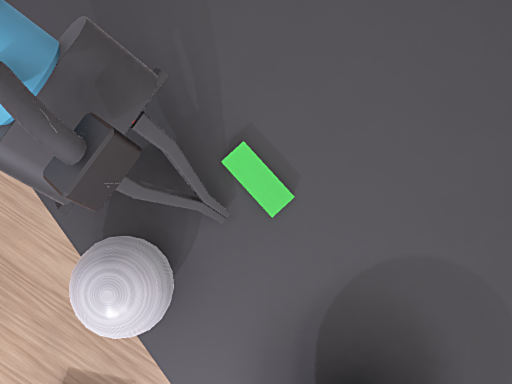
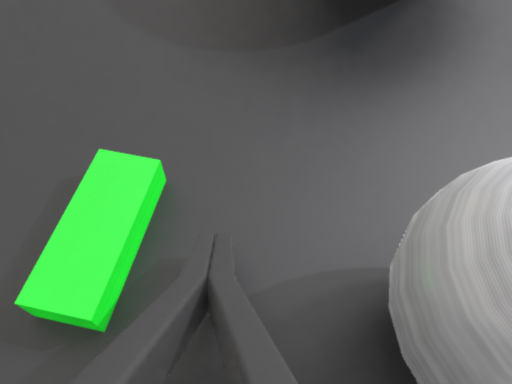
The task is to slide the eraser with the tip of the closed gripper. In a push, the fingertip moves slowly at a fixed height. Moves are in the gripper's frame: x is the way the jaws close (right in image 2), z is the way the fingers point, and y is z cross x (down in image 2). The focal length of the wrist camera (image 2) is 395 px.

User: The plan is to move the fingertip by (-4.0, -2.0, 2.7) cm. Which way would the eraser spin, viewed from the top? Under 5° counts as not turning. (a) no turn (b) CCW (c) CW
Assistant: b

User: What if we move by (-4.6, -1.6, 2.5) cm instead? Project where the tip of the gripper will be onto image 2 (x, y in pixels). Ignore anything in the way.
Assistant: (90, 175)
